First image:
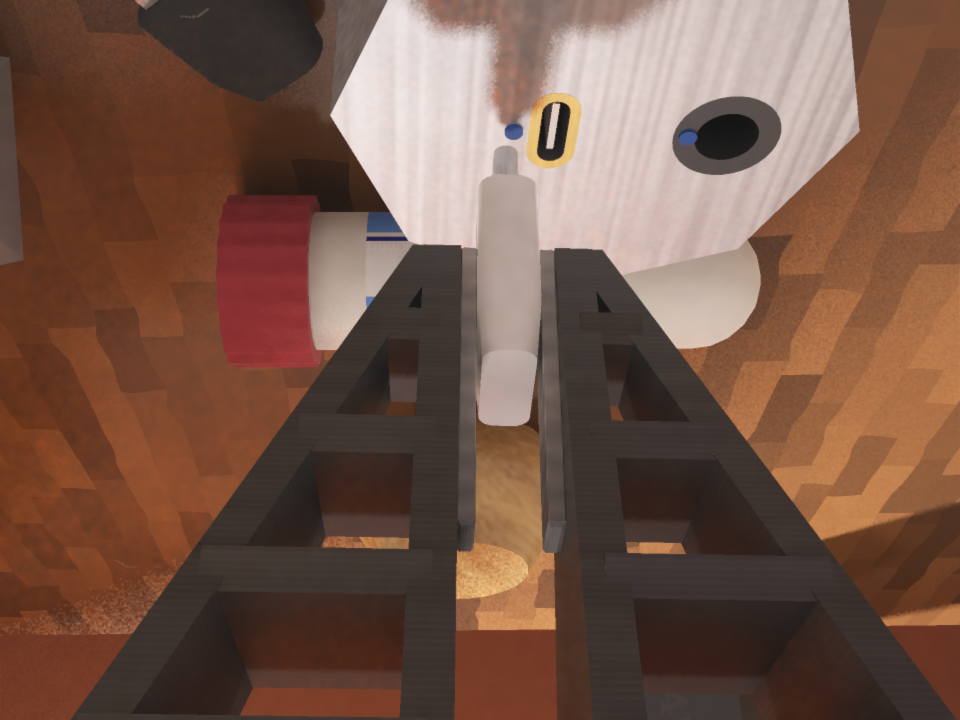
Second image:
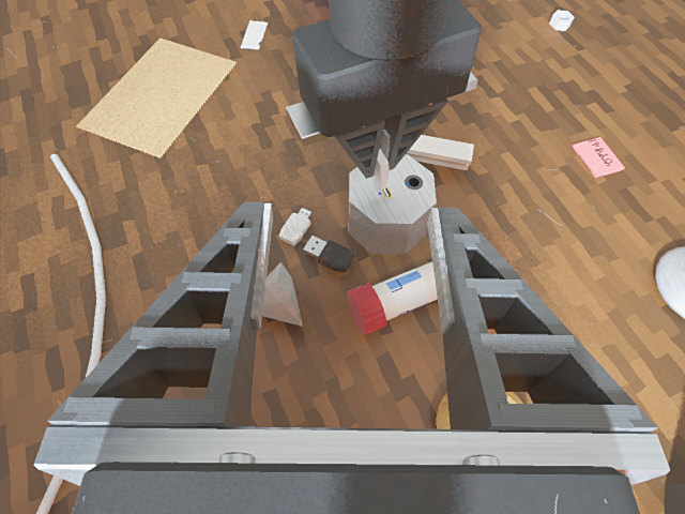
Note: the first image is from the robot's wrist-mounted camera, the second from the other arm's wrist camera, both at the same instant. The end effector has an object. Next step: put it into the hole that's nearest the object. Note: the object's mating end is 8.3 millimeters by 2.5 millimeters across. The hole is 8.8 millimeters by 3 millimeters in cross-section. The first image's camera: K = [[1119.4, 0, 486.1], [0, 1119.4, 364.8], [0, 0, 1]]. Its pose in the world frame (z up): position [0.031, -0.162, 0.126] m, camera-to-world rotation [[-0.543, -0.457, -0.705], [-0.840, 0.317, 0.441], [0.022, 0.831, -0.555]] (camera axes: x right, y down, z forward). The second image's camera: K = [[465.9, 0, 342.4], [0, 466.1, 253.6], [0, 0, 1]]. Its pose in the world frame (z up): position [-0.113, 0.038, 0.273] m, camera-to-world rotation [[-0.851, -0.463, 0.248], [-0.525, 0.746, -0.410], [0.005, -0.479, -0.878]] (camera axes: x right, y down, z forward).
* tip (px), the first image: (504, 172)
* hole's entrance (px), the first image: (553, 131)
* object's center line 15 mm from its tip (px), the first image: (505, 283)
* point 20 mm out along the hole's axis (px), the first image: (564, 277)
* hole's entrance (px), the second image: (386, 191)
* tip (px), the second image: (378, 187)
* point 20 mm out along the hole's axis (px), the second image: (389, 170)
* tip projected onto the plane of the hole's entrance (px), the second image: (377, 193)
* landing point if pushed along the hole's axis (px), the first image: (502, 128)
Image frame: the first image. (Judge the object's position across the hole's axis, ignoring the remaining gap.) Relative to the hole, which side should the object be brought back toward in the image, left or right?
Right
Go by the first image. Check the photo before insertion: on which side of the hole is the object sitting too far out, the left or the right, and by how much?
The left, 5.5 mm
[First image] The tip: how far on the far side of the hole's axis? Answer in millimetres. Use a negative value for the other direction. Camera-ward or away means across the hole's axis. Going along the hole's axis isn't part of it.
-1.0
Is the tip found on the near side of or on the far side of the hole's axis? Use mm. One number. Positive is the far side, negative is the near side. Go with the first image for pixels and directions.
-1.0
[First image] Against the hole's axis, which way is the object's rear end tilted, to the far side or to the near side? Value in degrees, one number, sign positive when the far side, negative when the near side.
-2
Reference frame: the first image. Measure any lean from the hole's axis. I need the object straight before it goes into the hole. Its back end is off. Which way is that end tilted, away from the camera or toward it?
Toward the camera.
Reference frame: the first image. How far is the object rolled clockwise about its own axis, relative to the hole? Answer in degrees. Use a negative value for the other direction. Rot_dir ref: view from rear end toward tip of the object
-1
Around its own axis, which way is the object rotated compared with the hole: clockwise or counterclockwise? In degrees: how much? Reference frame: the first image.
1 deg counterclockwise
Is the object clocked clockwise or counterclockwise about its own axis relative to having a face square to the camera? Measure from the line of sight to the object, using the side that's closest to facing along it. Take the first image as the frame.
clockwise
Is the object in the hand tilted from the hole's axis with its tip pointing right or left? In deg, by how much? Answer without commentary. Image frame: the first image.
1 deg right
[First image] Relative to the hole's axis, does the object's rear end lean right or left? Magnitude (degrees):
1 deg left
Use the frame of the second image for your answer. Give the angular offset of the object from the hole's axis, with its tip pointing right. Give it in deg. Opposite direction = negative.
+2
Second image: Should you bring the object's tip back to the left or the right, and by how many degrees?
The left, 2°
